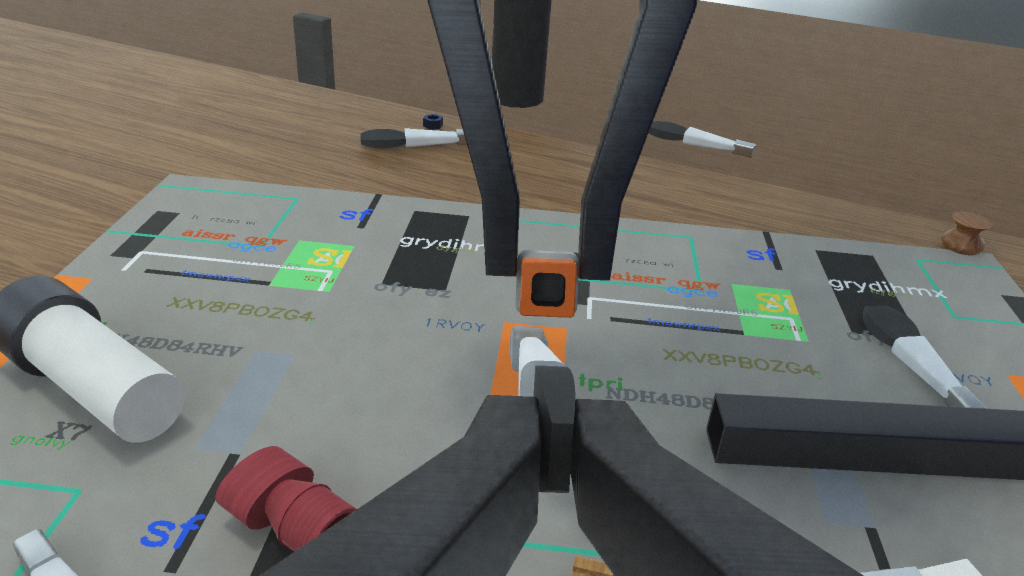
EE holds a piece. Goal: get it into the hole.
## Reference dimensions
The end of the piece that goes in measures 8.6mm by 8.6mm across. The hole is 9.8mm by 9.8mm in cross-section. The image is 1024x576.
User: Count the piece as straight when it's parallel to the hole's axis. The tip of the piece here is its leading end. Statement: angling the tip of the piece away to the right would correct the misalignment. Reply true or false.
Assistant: true

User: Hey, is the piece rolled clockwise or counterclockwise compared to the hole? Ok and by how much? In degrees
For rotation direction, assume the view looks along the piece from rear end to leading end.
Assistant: clockwise, 1°

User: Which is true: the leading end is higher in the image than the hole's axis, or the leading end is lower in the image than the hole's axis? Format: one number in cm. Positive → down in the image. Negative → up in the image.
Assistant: 1.04

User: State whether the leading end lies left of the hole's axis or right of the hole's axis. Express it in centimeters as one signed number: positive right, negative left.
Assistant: -0.62

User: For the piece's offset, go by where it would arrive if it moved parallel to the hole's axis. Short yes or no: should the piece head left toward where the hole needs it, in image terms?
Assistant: No

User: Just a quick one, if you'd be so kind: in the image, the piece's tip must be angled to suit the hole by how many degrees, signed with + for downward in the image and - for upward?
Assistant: +2°

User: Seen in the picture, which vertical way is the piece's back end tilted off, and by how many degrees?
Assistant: Down, 2°
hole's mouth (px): (548, 289)
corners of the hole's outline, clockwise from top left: (532, 272), (566, 273), (564, 307), (530, 305)
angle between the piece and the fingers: 5°
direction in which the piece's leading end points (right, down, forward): [-0.05, -0.16, 0.99]

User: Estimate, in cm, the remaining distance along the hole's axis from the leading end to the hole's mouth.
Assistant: Hard to tell from nearly end-on: roughly 1.50 to 3.90 cm. A look from the side would settle it.
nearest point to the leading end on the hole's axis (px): (550, 302)
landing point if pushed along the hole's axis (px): (526, 324)
